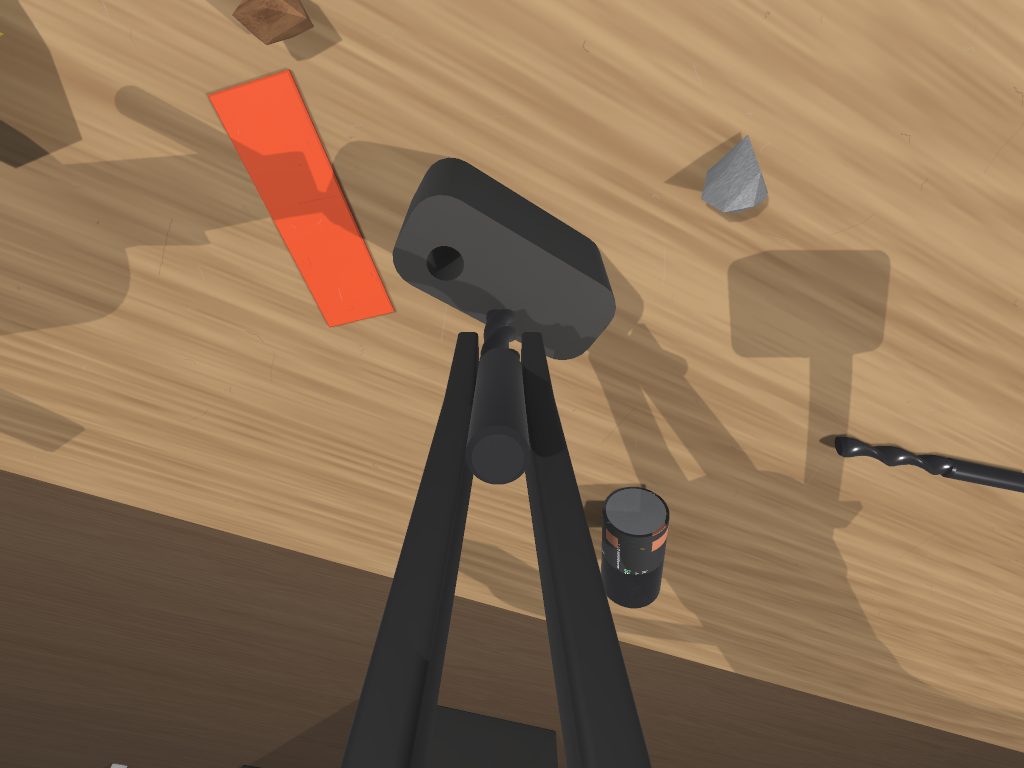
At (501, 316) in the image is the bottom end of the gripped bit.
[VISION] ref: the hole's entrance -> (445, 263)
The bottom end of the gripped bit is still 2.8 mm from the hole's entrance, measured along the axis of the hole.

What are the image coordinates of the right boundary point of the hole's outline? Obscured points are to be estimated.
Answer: (464, 265)
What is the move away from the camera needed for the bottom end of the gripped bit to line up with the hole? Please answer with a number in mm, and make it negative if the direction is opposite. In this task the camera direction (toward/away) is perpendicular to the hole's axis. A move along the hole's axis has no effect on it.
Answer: -16
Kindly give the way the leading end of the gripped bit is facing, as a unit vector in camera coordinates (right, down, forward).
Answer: [0.00, -0.31, 0.95]
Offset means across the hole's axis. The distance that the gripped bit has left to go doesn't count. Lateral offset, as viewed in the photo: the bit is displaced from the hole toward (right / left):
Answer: Right
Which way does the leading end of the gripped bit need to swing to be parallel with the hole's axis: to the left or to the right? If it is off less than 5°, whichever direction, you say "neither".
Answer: neither
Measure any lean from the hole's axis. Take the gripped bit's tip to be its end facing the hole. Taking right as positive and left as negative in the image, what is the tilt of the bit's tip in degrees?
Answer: 2.1°
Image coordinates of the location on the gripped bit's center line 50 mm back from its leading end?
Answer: (500, 355)
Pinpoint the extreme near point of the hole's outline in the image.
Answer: (446, 246)
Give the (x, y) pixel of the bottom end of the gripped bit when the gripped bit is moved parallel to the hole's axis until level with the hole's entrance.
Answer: (501, 312)
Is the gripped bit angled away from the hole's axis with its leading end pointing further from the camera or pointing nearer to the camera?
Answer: Further
